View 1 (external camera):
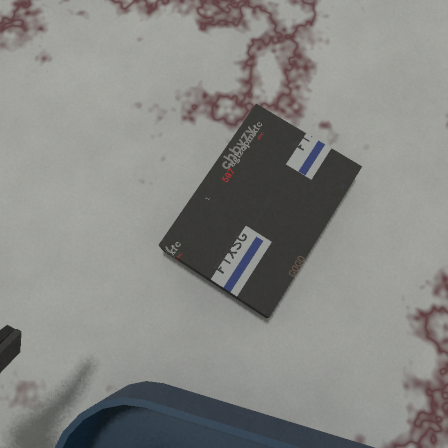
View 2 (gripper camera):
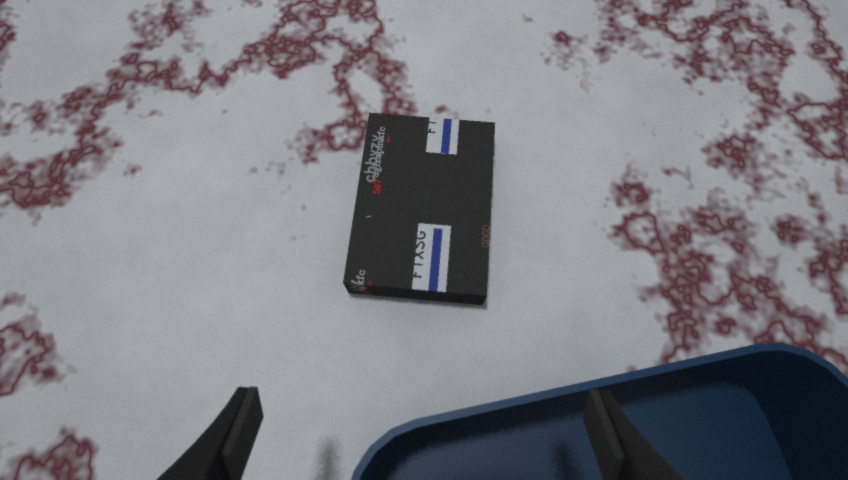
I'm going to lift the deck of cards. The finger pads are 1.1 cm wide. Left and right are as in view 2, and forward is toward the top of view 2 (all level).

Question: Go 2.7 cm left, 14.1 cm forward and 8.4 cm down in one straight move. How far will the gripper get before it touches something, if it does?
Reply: About 12.9 cm
